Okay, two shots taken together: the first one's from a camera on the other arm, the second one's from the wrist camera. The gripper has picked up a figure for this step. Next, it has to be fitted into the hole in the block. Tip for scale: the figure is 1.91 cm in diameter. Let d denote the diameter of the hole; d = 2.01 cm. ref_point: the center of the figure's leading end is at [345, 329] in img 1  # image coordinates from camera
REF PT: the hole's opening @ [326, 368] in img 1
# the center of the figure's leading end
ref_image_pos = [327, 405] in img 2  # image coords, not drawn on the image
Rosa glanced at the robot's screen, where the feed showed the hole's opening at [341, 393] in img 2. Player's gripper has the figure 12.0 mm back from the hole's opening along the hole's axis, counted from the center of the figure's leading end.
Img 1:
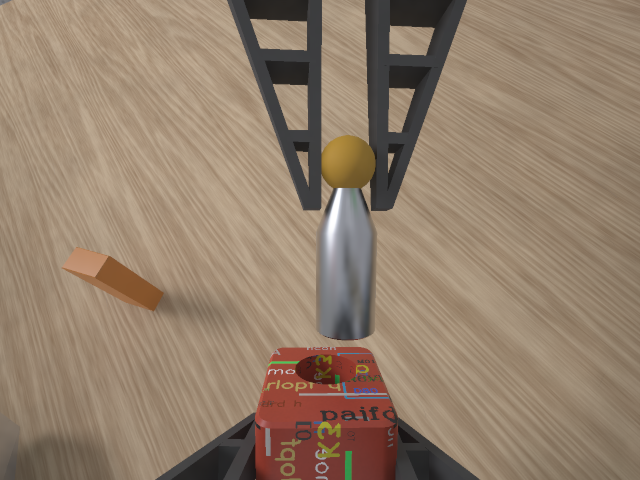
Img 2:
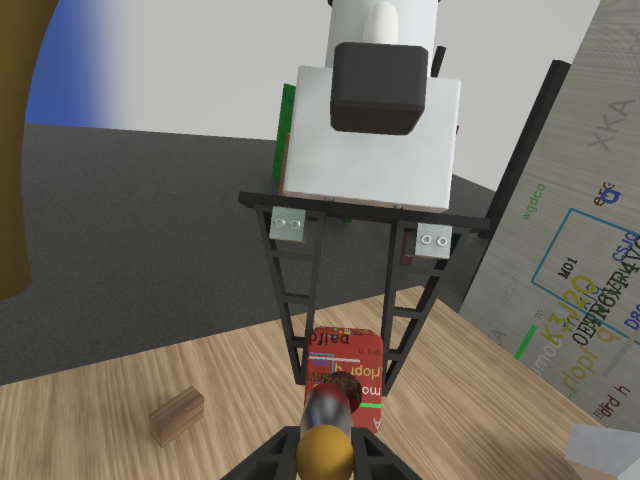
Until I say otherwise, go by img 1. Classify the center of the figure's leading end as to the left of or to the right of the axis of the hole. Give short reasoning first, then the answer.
Leading end at [345, 329], hole at [326, 368]
Gap along the axis ≈ 12.0 mm
Pushed straight in, it lands at [344, 364]
Its miss has a component of 18.2 px to the right
Scale that way ≈ 3.09 px/mm
Offset = 18.2 / 3.09 = 5.9 mm
Answer: Right
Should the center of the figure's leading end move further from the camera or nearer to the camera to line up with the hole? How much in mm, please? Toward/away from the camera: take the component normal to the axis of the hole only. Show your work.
Img 1: leading end at [345, 329], hole at [326, 368]
Img 2: leading end at [327, 405], hole at [341, 393]
Let g be the gap along the axis, d the offset away from img 1's camera, and s the offset to the right in img 1
s ≈ 5.9 mm
In img 1 it looks 11.9 mm out along the axis: 0.9 g + 0.45 d - 0.01 s = 11.9
In img 2 it looks 4.2 mm out along the axis: 0.24 g + 0.95 d - 0.22 s = 4.2
Solving: g = 11.9 mm, d = 2.8 mm
Answer: Nearer, 2.8 mm
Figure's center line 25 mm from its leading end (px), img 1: [346, 253]
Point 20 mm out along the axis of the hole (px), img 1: [326, 307]
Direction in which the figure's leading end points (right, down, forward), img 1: [-0.01, 0.99, 0.11]
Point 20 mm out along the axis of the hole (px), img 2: [342, 405]
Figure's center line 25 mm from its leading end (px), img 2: [326, 424]
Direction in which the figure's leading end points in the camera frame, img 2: [0.04, 0.18, 0.98]
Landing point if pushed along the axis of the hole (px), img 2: [328, 397]
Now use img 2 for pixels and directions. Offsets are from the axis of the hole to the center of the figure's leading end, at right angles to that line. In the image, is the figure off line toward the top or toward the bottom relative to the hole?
Toward the bottom
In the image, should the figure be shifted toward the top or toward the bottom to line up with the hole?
Toward the top
